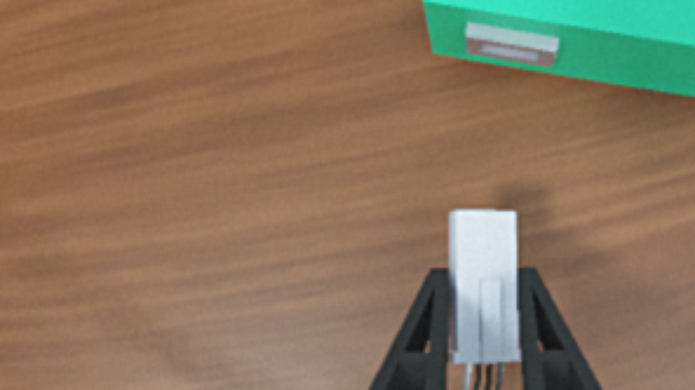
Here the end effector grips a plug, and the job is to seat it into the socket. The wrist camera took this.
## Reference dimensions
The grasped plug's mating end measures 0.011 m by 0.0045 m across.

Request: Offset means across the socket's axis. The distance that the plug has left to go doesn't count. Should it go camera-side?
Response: No.
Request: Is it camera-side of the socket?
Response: Yes.
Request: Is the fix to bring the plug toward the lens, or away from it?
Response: Away from the lens, 3.7 mm.
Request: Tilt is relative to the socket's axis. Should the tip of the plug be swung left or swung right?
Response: It should be swung right.
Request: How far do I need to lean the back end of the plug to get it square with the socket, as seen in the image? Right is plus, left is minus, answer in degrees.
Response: -11°
